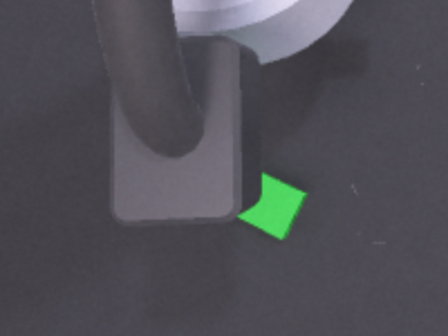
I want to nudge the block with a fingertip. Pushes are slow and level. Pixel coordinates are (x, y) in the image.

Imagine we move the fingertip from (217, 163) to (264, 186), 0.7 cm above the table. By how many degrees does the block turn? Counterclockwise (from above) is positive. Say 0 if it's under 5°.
-34
